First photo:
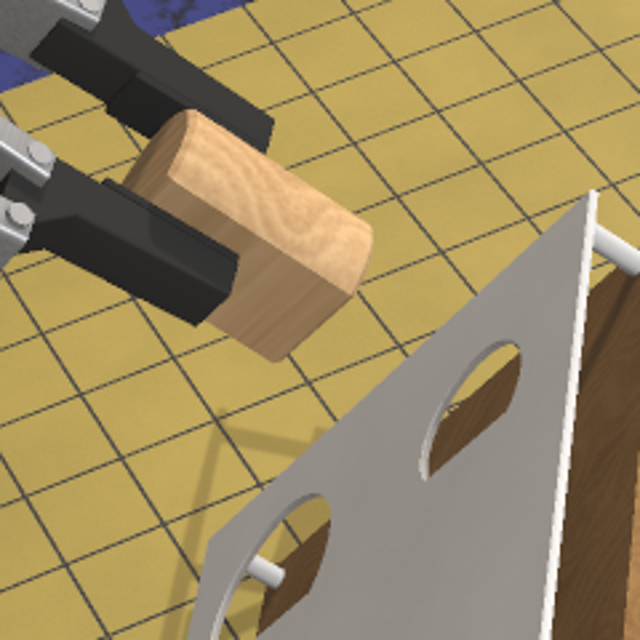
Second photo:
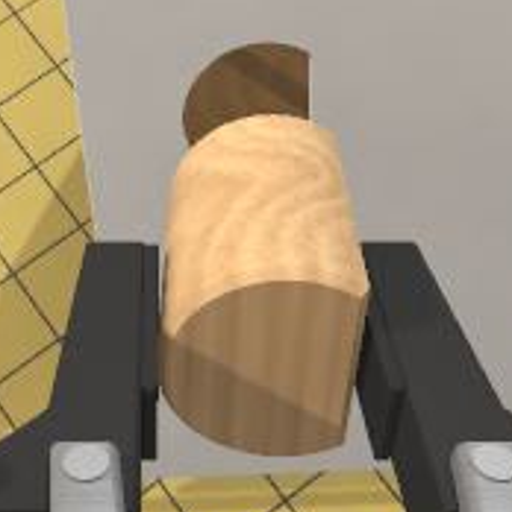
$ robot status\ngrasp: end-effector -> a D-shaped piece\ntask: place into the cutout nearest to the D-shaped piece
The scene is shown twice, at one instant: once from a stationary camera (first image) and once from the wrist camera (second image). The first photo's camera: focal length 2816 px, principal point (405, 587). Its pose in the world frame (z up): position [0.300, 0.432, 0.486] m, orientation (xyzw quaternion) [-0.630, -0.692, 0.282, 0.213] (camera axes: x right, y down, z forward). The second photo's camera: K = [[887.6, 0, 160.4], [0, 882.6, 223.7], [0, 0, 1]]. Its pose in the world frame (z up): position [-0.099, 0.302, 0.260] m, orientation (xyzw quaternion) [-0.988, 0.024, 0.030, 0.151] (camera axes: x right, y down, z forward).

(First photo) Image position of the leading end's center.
(326, 298)
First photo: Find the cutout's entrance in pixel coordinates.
(469, 412)
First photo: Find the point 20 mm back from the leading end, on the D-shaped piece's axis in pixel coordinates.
(240, 243)
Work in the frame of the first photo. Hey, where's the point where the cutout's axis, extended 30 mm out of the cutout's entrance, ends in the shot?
(345, 337)
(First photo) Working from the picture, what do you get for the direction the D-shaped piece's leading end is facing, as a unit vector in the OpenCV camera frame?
[0.80, 0.49, 0.35]
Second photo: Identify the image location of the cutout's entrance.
(263, 118)
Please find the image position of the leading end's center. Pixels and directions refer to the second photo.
(267, 199)
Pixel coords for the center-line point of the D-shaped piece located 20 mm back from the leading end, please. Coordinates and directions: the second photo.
(274, 271)
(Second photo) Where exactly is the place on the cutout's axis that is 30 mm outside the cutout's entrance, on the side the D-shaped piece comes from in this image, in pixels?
(277, 195)
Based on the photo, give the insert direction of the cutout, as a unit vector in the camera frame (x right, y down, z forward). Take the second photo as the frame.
[0.01, -0.55, 0.84]
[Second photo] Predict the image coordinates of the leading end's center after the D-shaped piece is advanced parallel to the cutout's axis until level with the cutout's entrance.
(251, 101)
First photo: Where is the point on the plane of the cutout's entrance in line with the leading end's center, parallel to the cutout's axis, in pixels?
(483, 393)
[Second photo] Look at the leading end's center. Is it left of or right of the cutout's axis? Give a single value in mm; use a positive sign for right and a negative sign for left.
-1.8
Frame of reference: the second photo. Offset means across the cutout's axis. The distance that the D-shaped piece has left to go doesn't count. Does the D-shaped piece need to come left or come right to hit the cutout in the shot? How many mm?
Right, 1.8 mm
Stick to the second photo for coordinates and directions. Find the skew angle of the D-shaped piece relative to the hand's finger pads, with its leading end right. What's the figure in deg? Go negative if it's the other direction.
3
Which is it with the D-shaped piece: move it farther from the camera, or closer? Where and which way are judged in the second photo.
Move it farther from the camera, 4.2 mm.
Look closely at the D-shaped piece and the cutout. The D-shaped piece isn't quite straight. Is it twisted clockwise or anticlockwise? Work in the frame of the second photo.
clockwise
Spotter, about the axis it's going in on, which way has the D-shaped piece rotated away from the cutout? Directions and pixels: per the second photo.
Clockwise
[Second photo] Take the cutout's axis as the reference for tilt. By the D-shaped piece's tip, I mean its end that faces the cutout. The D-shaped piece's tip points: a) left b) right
b
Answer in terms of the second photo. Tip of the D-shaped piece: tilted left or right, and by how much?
Right by 2°
